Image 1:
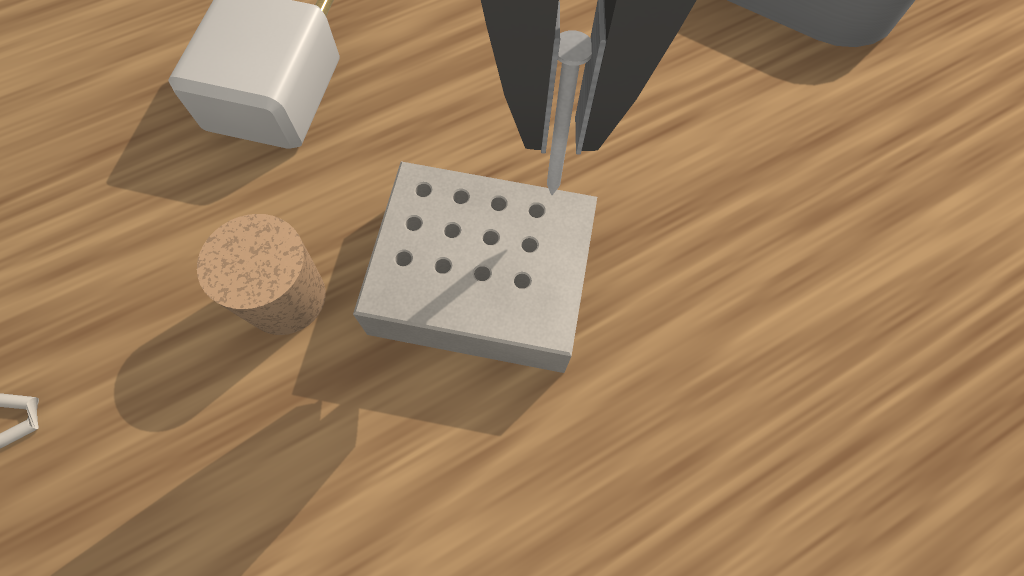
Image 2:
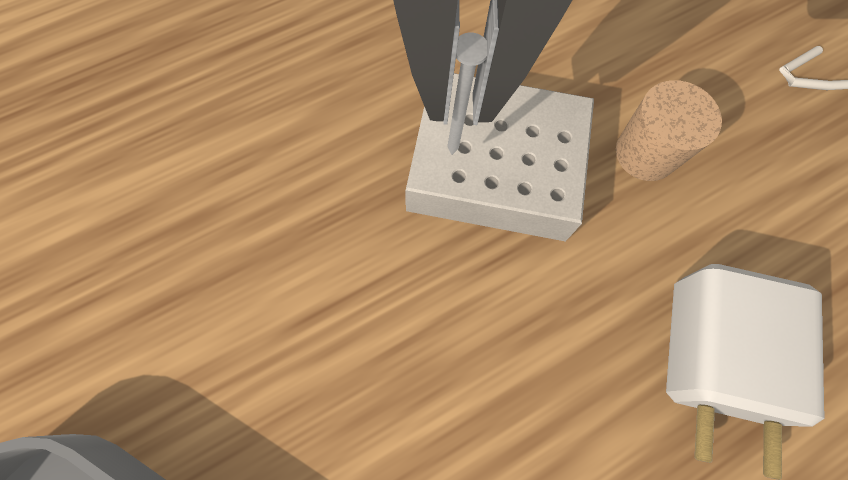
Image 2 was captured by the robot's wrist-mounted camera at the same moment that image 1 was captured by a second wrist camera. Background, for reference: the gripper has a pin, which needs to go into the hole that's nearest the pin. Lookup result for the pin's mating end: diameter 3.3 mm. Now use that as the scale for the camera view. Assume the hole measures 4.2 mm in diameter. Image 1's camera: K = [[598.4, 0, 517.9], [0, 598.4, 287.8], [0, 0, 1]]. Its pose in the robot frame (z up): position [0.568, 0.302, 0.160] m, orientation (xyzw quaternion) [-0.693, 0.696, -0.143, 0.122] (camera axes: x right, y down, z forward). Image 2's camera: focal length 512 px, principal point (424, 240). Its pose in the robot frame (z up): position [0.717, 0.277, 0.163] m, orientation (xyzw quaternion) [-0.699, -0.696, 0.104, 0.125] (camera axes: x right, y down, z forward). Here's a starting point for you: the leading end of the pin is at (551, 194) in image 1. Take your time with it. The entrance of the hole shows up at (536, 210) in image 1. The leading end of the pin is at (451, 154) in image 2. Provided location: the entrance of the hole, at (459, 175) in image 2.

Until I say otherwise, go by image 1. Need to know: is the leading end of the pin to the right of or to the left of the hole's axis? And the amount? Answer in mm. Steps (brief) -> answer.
Bottom at (551, 194), hole at (536, 210)
Gap along the axis ≈ 11.1 mm
Pushed straight in, it lands at (548, 215)
Its miss has a component of 12.7 px to the right
Scale that way ≈ 3.73 px/mm
Offset = 12.7 / 3.73 = 3.4 mm
Final answer: 3.4 mm right
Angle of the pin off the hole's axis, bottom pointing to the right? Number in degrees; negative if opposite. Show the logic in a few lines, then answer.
Bottom at (551, 194)
30 mm back along its center line: (563, 114)
If it were straight, that would be at (563, 118)
The difference has a component of 0.9 px to the left
At about 4.9 px/mm, that's 0.9 / 4.9 = 0.2 mm
Its top leans asin(0.2 / 30) = 0° that way
Final answer: 0
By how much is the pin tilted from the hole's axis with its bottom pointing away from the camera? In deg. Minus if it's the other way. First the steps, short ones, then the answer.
If it were straight, the pin would be seen about 31° from end-on
It's seen about 33° from end-on
Its top leans 33 - 31 = 2° further from the camera, so its bottom points nearer to the camera
Final answer: -2
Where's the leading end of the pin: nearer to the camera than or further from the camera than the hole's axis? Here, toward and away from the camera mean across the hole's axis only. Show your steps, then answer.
Image 1: bottom at (551, 194), hole at (536, 210)
Image 2: bottom at (451, 154), hole at (459, 175)
Let g be the gap along the axis, d the offset away from image 1's camera, and s the offset to the right in image 1
s ≈ 3.4 mm
In image 1 it looks 4.3 mm out along the axis: 0.49 g + 0.87 d - 0.02 s = 4.3
In image 2 it looks 5.8 mm out along the axis: 0.45 g - 0.89 d - 0.07 s = 5.8
Solving: g = 11.0 mm, d = -1.2 mm
Final answer: Nearer
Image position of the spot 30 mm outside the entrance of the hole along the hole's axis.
(544, 144)
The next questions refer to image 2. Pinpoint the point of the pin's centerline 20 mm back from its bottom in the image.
(458, 119)
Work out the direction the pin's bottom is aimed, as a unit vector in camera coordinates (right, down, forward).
[-0.03, 0.29, 0.96]
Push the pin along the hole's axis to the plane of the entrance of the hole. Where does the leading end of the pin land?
(449, 171)
